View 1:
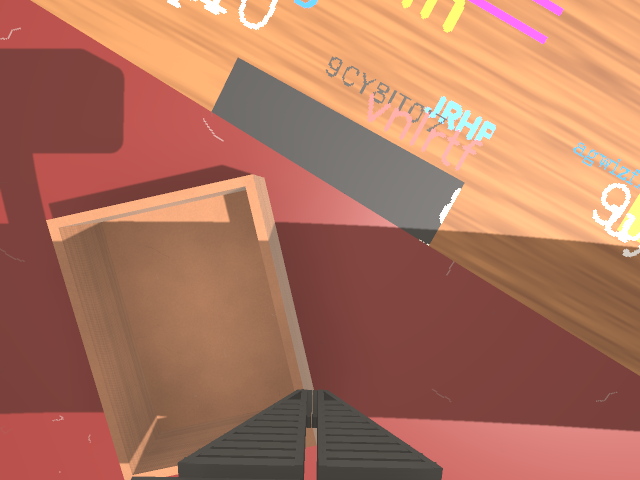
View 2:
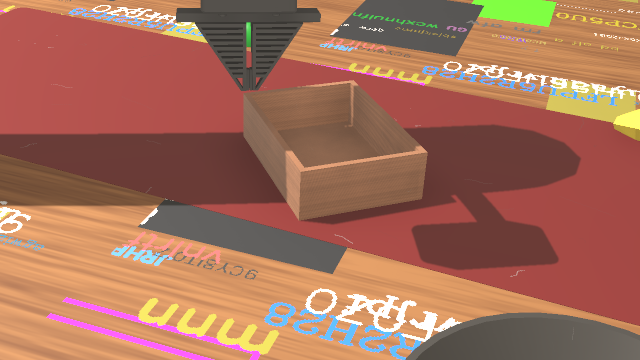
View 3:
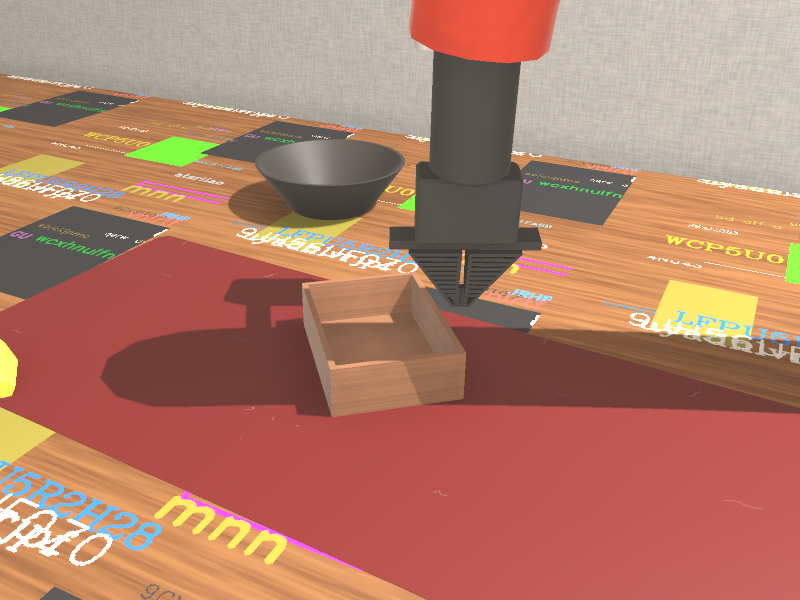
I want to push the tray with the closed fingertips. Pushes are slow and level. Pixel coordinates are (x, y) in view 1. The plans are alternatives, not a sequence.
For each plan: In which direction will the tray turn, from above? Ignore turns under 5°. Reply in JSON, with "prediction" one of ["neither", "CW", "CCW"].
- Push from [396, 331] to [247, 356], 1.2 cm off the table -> {"prediction": "CW"}
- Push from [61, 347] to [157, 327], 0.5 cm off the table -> {"prediction": "neither"}
